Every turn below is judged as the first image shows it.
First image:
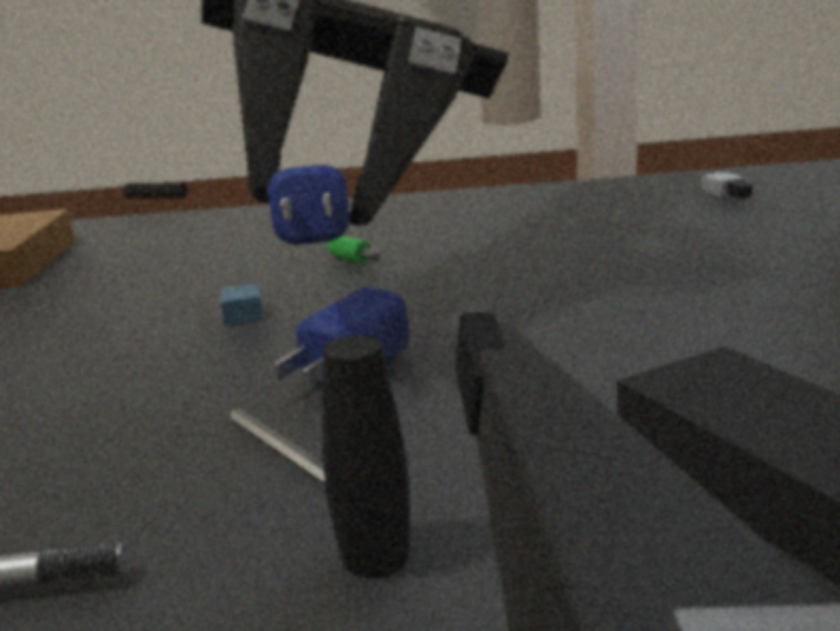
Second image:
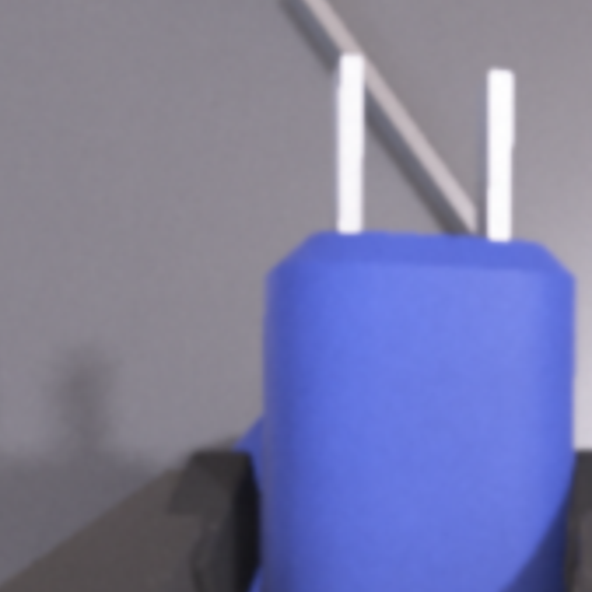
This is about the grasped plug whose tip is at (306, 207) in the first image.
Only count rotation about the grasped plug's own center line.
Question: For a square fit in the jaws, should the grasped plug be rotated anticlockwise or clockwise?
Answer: Clockwise
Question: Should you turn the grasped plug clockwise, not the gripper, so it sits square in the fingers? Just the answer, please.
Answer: Yes
